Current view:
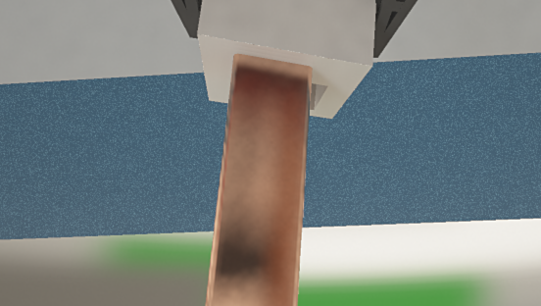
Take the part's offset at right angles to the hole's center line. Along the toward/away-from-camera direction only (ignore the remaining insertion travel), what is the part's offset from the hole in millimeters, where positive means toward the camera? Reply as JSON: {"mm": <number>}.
{"mm": 12.0}
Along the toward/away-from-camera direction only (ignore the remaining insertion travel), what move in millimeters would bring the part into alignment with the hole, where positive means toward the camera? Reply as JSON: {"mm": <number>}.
{"mm": -12.0}
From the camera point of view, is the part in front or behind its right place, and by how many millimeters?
In front, 12.0 mm
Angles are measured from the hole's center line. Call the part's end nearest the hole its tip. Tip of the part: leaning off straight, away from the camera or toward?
Away
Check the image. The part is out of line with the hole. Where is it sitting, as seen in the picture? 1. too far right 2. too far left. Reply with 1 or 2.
2
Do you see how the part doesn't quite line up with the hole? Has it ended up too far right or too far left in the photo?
It's ended up too far left.
